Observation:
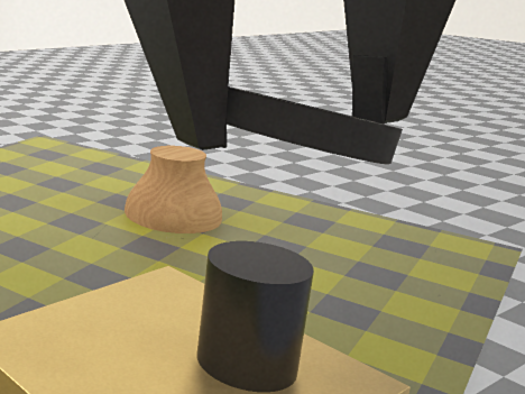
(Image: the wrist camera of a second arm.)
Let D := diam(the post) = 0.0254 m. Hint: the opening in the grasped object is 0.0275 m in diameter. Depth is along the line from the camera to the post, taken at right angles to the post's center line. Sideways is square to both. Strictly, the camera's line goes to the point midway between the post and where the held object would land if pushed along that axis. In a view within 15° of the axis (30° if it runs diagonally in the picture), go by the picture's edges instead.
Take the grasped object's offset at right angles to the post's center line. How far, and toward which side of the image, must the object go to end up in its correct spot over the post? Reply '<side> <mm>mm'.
left 3.8mm

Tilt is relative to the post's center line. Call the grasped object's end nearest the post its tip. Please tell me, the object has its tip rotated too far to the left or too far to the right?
Too far to the left.

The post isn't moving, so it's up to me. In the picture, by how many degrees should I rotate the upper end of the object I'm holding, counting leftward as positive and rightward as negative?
9°

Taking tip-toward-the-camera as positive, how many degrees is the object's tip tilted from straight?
10 degrees

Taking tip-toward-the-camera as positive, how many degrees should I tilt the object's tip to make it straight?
-10 degrees

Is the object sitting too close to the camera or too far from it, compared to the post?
Too close

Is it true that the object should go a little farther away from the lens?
Yes
